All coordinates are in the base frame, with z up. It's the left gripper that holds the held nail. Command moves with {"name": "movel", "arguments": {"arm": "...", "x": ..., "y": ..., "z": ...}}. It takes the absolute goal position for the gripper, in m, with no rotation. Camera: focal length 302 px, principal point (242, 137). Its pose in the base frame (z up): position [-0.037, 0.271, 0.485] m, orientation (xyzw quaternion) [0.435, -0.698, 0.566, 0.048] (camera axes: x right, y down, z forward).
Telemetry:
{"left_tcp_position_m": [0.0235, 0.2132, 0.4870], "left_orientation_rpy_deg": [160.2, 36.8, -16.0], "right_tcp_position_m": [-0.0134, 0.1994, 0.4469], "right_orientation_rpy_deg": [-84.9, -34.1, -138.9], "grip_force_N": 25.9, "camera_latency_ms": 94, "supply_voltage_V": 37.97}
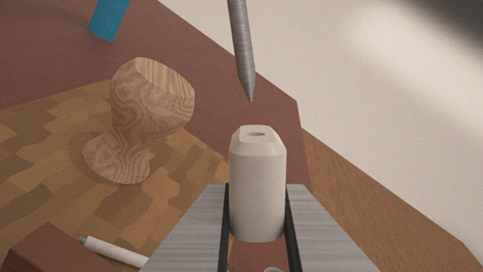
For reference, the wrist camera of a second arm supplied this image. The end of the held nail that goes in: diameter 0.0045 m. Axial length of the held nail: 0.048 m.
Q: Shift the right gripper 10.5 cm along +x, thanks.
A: {"name": "movel", "arguments": {"arm": "right", "x": 0.0916, "y": 0.1994, "z": 0.4469}}
